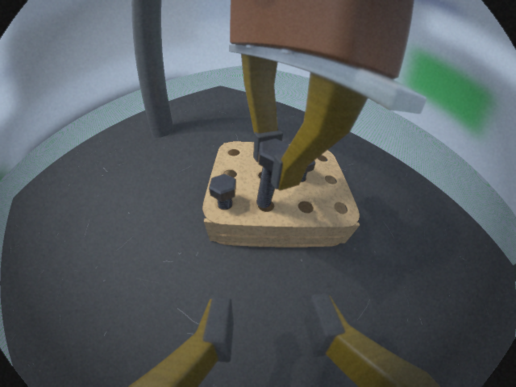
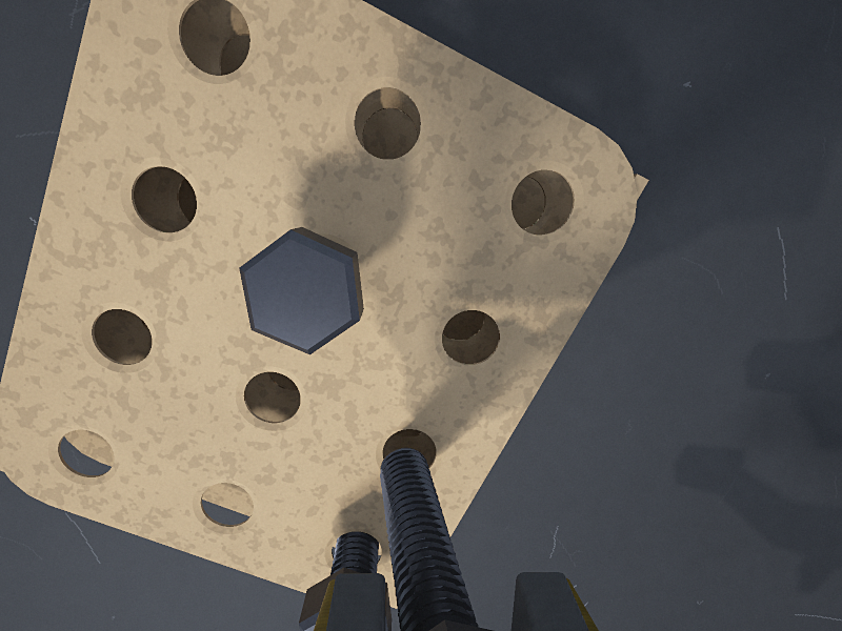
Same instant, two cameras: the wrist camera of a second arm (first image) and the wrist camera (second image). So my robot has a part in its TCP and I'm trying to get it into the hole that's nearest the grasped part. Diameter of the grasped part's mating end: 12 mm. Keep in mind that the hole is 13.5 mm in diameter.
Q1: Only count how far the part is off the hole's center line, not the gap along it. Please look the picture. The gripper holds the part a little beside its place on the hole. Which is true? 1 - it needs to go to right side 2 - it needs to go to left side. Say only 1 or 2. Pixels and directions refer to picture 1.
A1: 1
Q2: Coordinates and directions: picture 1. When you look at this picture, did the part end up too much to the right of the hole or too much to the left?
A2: left
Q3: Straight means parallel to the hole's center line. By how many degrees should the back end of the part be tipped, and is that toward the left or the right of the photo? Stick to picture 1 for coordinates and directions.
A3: 4°, toward the left.
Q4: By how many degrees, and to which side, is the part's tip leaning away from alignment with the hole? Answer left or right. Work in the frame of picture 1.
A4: 4 degrees, left
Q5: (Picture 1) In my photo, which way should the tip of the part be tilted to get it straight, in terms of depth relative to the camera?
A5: Toward the camera
